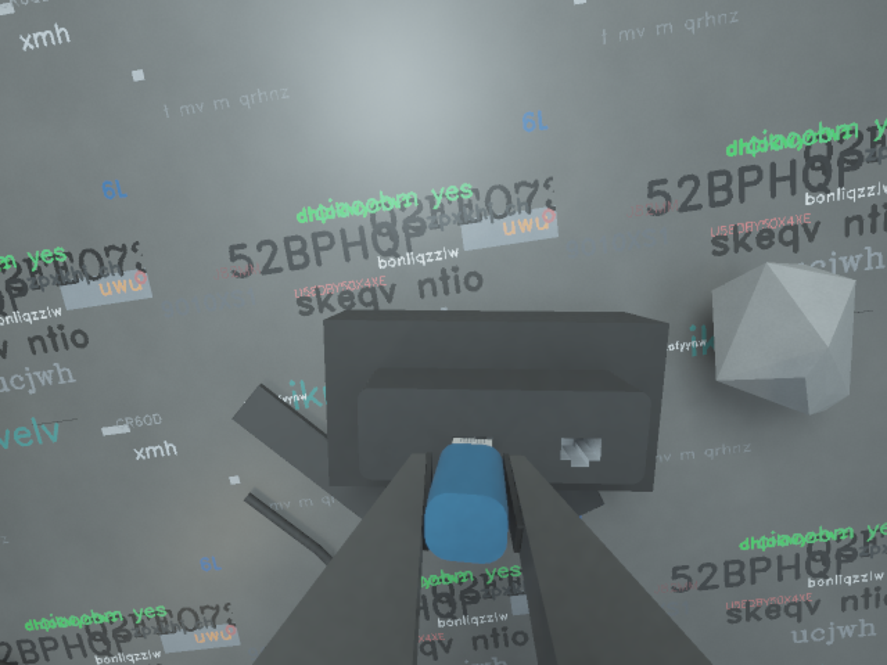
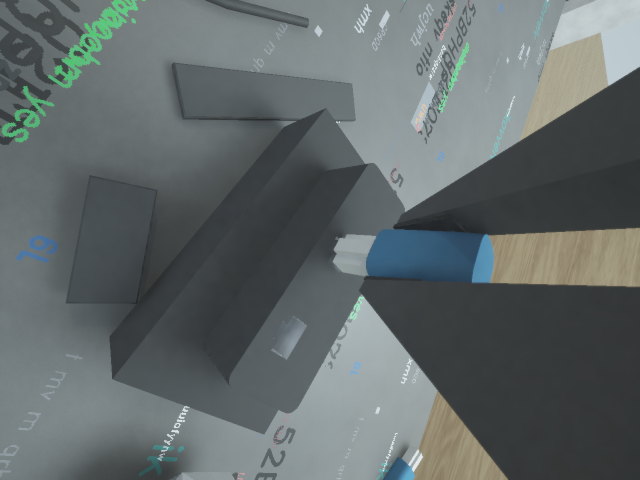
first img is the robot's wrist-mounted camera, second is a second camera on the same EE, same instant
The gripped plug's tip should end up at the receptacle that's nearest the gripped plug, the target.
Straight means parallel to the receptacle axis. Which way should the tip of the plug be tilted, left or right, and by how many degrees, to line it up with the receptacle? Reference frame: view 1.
Left, 5 degrees

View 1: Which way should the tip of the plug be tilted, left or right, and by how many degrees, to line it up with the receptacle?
Left, 5 degrees

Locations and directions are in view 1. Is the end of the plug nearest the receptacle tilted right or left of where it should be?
right

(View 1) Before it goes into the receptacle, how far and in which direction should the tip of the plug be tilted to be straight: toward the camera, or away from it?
6° toward the camera

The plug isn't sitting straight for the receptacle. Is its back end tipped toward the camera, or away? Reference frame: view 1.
Toward

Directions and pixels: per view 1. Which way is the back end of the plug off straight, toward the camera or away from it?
Toward the camera, by 6°.
